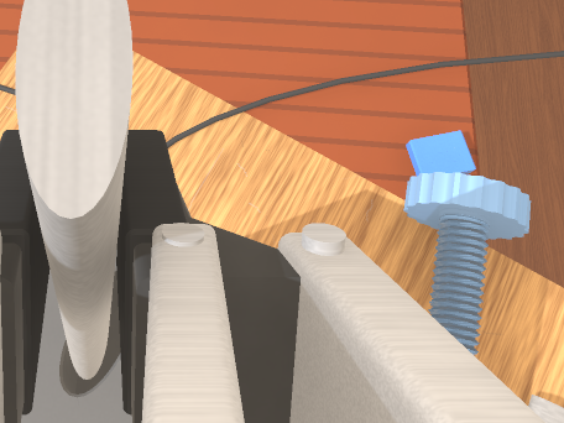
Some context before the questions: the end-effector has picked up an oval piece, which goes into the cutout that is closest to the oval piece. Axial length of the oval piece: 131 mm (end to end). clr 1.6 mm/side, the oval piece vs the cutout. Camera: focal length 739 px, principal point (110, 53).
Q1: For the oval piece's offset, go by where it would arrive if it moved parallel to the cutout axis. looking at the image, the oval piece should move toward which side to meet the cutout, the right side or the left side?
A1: the right side

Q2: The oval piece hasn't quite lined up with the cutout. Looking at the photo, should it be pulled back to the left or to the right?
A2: It should be pulled back to the right.

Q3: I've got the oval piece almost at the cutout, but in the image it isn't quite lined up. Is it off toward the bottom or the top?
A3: top

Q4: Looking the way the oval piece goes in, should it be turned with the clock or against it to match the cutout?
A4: With it

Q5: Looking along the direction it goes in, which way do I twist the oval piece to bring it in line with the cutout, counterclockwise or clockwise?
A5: Twist it 27° clockwise.

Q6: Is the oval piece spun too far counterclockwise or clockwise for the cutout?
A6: Counterclockwise

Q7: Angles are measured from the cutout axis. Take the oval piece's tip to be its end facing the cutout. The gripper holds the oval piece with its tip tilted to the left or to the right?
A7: The tip is tilted to the left.
